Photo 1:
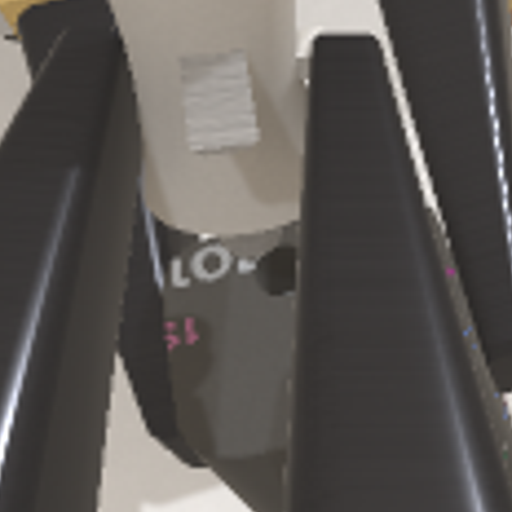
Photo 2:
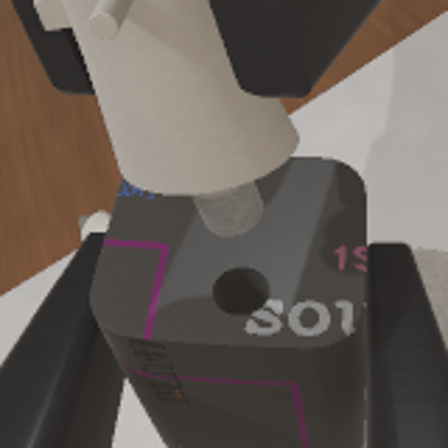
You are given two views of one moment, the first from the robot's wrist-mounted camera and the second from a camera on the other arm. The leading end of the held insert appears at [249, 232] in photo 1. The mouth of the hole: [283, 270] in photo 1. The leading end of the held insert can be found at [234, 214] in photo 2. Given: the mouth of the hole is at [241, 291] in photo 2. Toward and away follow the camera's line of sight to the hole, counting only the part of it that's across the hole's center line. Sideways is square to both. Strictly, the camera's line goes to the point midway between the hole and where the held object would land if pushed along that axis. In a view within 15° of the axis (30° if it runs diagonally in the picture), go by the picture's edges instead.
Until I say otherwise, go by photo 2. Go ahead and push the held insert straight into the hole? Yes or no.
No. Tilt the held insert's back end 10° to the right and 6° nearer to the camera, pivoting on its tip. Move the held insert 1.0 mm to the left and 2.0 mm nearer to the camera. Then guide it straight in.
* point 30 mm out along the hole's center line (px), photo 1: [193, 110]
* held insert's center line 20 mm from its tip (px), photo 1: [226, 120]
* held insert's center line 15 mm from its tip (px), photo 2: [187, 107]
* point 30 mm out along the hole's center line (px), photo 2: [202, 102]
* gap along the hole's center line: 11.7 mm
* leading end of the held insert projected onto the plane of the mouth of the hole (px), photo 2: [246, 275]
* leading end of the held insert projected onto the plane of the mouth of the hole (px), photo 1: [282, 287]
